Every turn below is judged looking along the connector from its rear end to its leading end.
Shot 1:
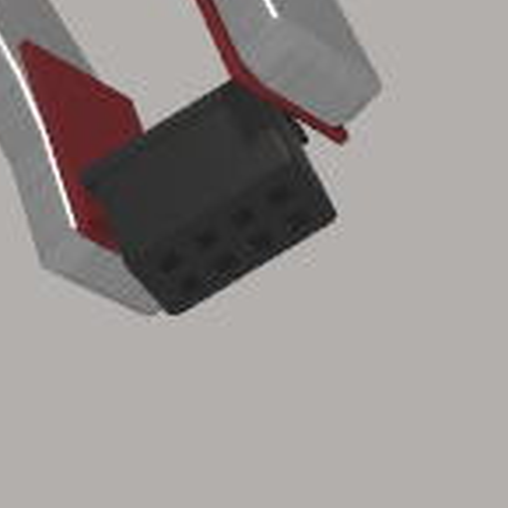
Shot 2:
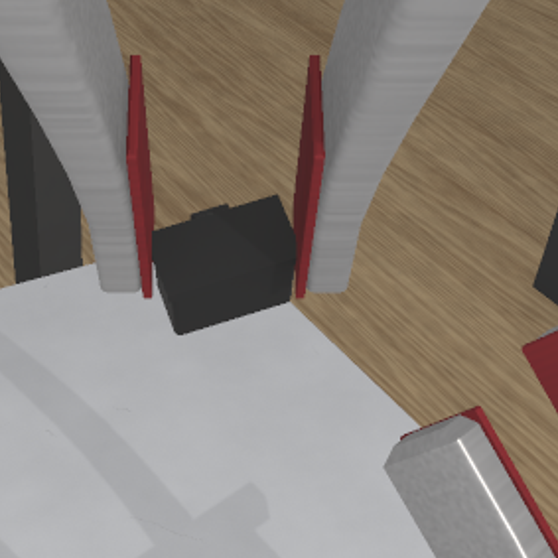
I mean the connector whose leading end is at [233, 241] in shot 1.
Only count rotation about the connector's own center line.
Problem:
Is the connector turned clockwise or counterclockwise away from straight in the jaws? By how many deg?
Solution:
counterclockwise, 19 deg
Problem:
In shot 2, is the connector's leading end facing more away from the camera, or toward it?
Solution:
away
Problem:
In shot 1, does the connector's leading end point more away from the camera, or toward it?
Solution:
toward
